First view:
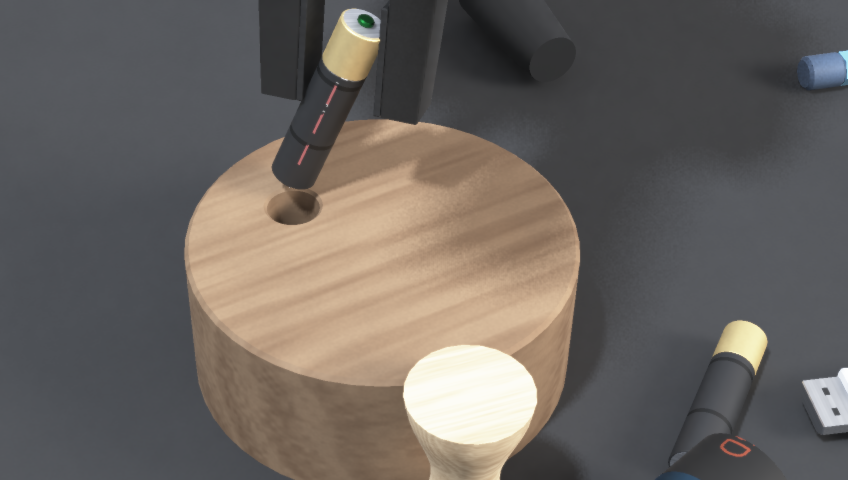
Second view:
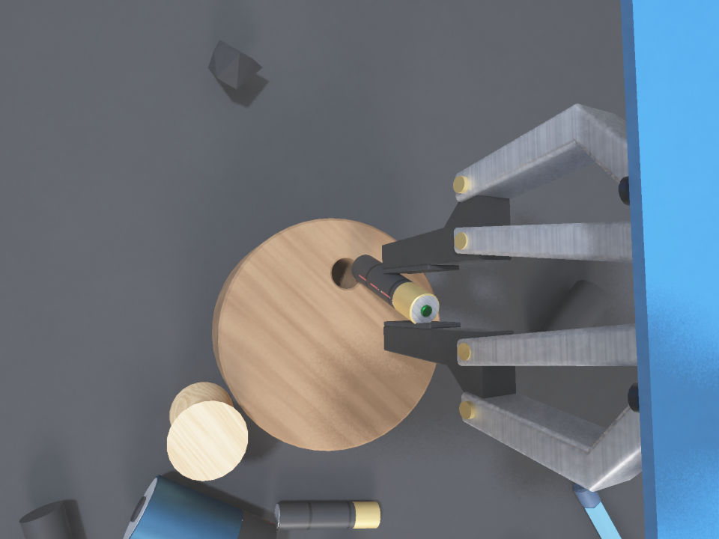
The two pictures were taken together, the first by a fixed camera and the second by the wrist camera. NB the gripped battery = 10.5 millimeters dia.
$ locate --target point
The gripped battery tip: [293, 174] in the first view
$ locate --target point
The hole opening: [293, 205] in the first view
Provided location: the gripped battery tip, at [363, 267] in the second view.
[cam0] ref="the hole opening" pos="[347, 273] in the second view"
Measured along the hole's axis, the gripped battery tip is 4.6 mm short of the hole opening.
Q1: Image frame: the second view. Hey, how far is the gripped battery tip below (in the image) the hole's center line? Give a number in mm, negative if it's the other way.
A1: -0.8

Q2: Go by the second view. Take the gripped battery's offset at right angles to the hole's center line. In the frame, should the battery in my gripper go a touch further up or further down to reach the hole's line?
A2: down

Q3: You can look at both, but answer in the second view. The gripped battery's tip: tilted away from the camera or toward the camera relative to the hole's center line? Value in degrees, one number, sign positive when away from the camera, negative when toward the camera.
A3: -3.1

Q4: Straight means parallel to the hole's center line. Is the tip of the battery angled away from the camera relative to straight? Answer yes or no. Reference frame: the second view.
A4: no

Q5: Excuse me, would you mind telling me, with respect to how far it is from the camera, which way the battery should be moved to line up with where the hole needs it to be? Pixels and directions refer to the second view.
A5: Nearer the camera

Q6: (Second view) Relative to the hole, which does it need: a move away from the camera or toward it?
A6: toward
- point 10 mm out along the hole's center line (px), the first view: [291, 171]
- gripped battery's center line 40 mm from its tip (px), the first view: [357, 38]
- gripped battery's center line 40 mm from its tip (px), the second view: [418, 305]
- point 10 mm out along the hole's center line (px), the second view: [355, 271]
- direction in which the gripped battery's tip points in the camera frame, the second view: [-0.42, -0.29, 0.86]
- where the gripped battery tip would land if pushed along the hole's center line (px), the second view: [359, 268]
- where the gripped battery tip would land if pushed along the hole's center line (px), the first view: [293, 189]
